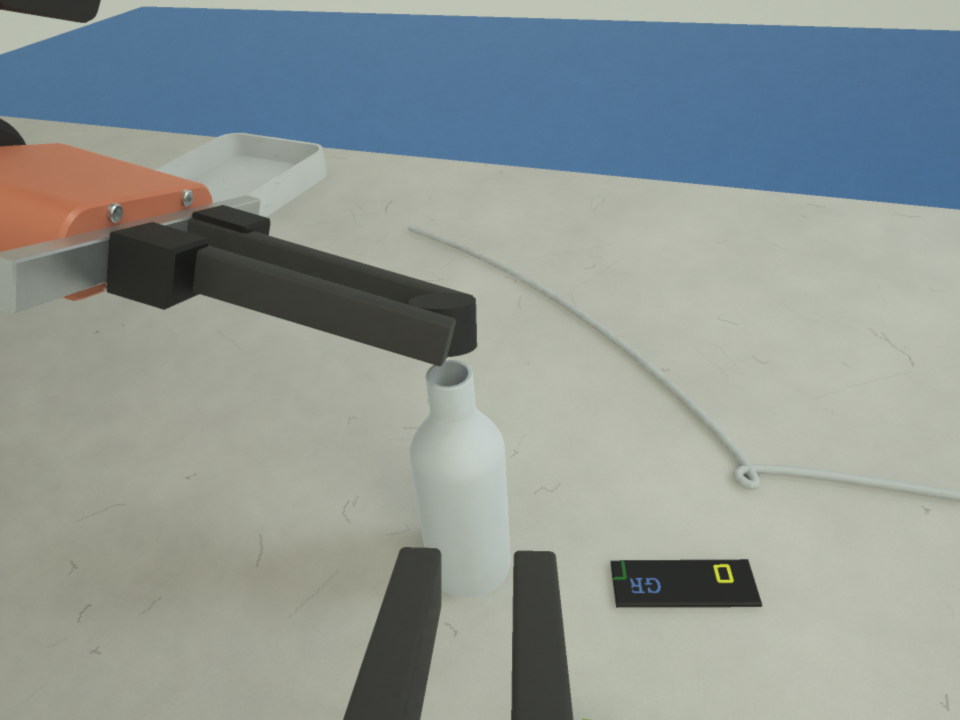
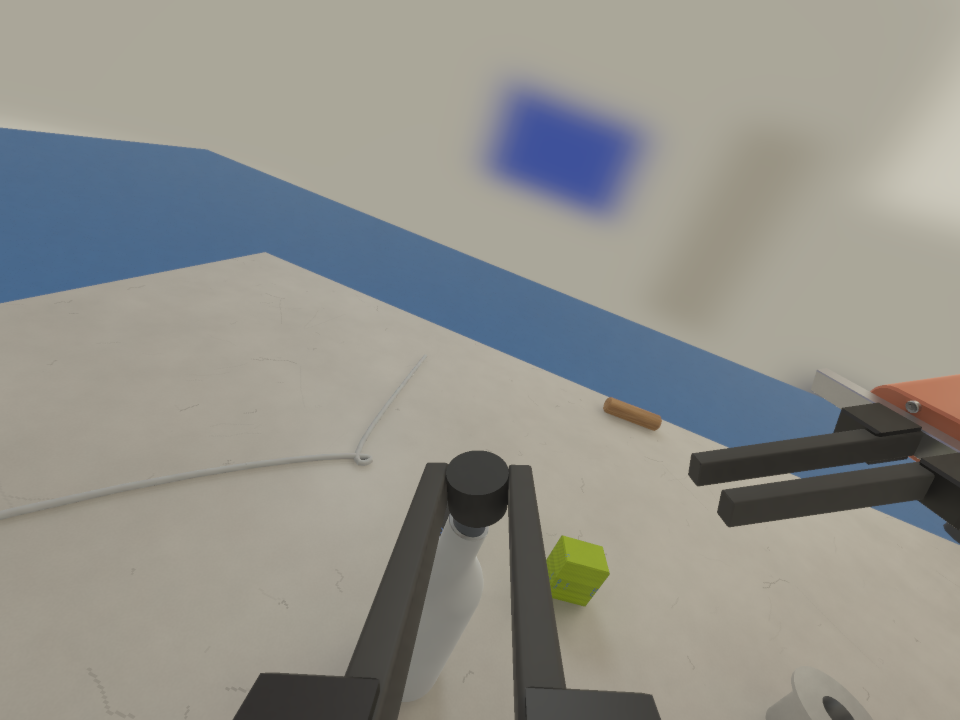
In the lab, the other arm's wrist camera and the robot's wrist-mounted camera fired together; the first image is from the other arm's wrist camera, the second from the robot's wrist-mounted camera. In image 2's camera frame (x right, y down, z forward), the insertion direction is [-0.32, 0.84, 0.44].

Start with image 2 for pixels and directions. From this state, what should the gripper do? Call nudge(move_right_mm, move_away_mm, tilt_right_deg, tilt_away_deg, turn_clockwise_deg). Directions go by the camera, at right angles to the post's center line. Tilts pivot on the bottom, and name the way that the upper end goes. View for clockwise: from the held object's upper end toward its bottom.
nudge(0.0, 0.6, 18, 7, 0)
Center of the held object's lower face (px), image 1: (444, 347)
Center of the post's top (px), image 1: (448, 374)
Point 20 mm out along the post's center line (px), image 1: (442, 315)
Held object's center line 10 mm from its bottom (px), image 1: (442, 312)
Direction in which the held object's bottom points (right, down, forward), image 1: [0.02, 0.95, 0.32]
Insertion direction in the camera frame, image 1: [0.06, 0.79, 0.61]
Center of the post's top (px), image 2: (469, 522)
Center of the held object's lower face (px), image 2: (477, 503)
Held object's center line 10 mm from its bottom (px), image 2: (477, 479)
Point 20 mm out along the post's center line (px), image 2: (489, 477)
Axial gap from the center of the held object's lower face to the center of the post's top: 9 mm
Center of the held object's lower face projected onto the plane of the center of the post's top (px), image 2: (468, 523)
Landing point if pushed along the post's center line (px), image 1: (447, 373)
